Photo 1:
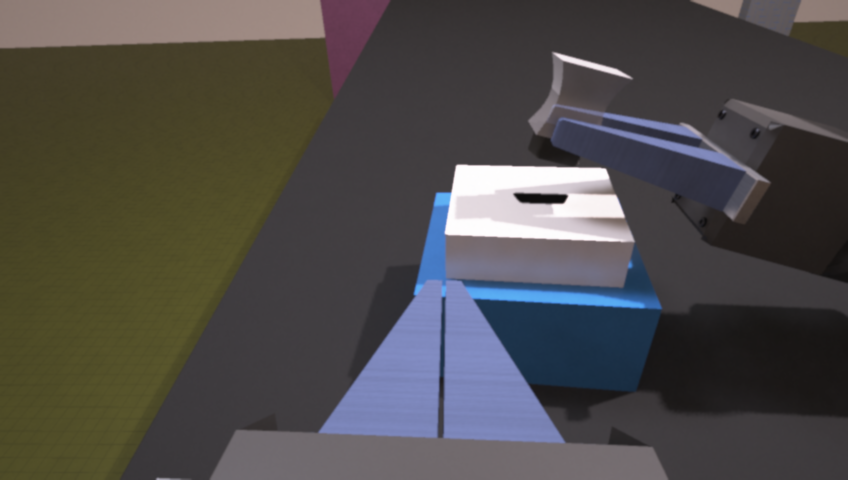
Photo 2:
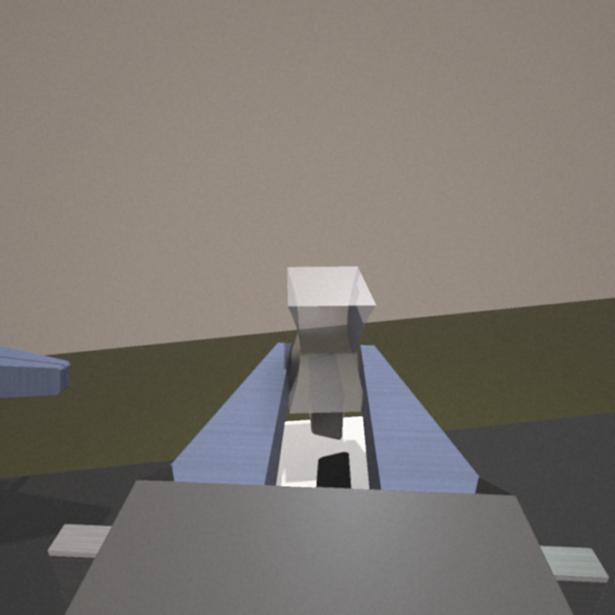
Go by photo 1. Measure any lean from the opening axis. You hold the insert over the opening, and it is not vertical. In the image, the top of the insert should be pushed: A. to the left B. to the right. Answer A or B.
A
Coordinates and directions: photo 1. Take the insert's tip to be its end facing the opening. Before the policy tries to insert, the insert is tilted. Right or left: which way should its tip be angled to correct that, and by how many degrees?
Right, 14 degrees
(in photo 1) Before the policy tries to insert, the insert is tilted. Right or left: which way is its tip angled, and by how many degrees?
Left, 14 degrees
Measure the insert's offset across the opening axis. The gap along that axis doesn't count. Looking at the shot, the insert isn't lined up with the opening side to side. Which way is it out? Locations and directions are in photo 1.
Right
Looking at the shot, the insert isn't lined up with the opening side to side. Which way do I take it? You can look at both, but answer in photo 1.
Left
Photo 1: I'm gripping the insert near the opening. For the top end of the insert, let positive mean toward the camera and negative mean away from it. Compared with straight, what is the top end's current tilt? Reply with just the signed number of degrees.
-9
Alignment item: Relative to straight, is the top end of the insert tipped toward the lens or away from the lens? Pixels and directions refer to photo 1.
The top end is tipped 9° away from the lens.
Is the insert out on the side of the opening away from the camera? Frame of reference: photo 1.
No
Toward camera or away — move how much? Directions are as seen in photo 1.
1 mm away from the camera.
